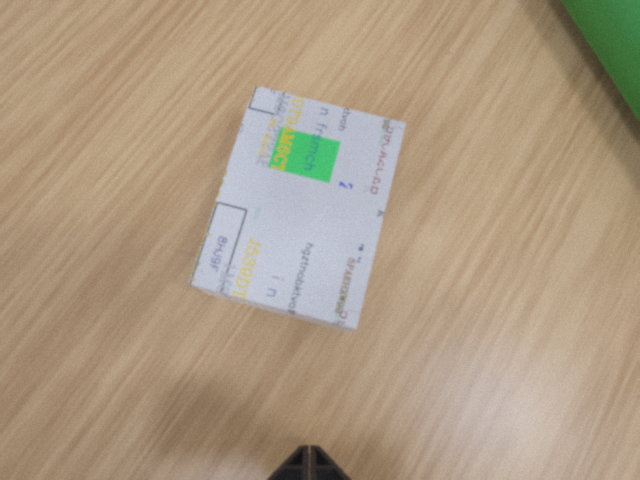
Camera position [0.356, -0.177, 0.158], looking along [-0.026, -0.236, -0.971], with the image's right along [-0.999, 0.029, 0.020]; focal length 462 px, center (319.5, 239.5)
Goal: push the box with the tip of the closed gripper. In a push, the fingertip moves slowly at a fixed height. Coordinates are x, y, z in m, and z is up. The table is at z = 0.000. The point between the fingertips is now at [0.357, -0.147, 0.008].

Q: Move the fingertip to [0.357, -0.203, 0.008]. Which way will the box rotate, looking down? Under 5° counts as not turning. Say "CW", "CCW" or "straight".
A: straight

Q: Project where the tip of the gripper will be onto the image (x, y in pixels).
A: [303, 271]

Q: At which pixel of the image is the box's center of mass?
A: [302, 211]

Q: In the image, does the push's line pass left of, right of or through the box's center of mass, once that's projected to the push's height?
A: Through it
